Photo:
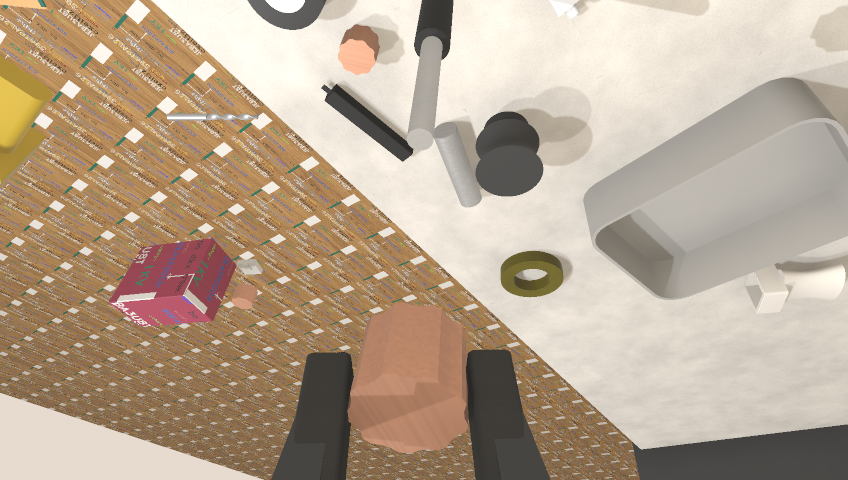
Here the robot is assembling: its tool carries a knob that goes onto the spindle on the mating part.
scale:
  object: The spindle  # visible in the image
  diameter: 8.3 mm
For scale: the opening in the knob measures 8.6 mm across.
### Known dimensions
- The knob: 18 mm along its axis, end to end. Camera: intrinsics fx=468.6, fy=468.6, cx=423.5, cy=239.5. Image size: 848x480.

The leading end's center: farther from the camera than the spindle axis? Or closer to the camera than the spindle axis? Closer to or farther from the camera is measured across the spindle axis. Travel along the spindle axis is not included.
Closer
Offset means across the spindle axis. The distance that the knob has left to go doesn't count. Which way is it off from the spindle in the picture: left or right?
Right
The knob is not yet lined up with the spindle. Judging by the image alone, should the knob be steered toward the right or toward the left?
Toward the left
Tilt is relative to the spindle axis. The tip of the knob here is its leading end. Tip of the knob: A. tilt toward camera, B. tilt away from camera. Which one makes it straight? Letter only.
A
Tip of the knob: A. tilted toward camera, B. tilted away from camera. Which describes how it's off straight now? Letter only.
B
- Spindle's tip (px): (420, 139)
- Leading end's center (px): (415, 341)
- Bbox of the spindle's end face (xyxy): [406, 128, 433, 150]
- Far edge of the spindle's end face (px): (419, 150)
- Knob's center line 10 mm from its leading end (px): (410, 379)
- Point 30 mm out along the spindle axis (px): (411, 209)
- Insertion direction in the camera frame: [0.07, -0.76, 0.65]
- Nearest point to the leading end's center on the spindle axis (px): (394, 342)
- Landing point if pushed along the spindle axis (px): (434, 137)
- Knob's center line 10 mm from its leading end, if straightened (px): (410, 387)
